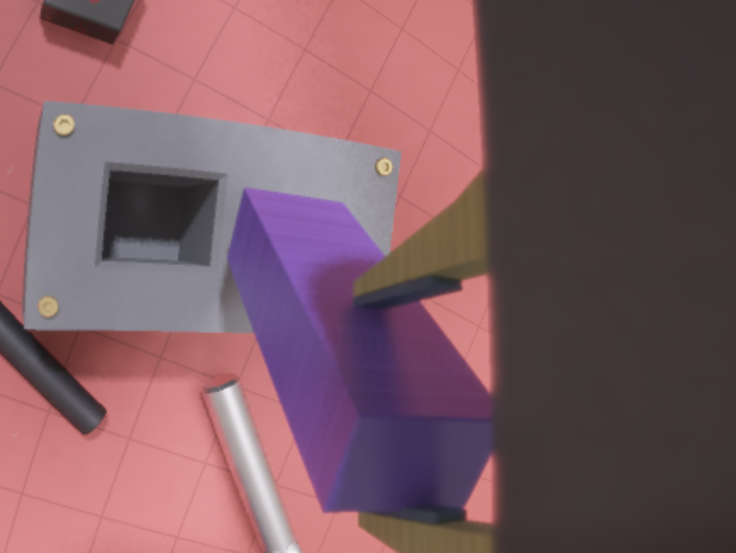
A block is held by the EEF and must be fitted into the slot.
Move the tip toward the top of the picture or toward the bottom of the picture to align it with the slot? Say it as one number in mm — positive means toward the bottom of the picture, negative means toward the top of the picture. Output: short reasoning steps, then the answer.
Tip at (284, 229), slot at (162, 218)
Gap along the axis ≈ 23.6 mm
Pushed straight in, it lands at (249, 228)
Its miss has a component of 11.2 px toward the bottom of the picture
Scale that way ≈ 4.04 px/mm
Offset = 11.2 / 4.04 = 2.8 mm
Answer: -2.8

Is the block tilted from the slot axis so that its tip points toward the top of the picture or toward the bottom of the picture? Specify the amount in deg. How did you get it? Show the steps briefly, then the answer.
Tip at (284, 229)
50 mm back along its center line: (353, 352)
If it were straight, that would be at (404, 233)
The difference has a component of 120.4 px toward the bottom of the picture
At about 6.19 px/mm, that's 120.4 / 6.19 = 19.5 mm
Its rear end leans asin(19.5 / 50) = 23° that way, so its tip points toward the top of the picture
Answer: up, 23°

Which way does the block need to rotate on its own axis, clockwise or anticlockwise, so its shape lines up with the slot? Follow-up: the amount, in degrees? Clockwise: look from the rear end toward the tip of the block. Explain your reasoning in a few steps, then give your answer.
Across its tip, its midline runs from (234, 222) to (331, 235)
Matched to the slot, that would run from (234, 223) to (332, 235)
So it's rolled about 1° clockwise
Answer: anticlockwise, 1°

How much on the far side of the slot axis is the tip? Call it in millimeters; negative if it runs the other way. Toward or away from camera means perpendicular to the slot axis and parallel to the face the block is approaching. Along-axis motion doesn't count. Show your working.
Tip at (284, 229), slot at (162, 218)
Gap along the axis ≈ 23.6 mm
Pushed straight in, it lands at (249, 228)
Its miss has a component of 87.3 px further from the camera
Scale that way ≈ 3.89 px/mm
Offset = 87.3 / 3.89 = 22.4 mm
Answer: 22.4

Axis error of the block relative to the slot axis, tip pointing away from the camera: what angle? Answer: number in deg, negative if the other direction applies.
8

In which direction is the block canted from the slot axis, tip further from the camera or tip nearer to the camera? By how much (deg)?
further, 8°

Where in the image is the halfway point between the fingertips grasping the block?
(368, 403)

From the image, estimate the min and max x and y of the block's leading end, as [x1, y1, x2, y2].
[226, 186, 342, 268]

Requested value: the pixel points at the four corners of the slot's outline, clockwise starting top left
(110, 169), (221, 179), (212, 266), (102, 261)

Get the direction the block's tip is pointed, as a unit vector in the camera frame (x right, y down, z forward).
[-0.35, -0.62, 0.70]
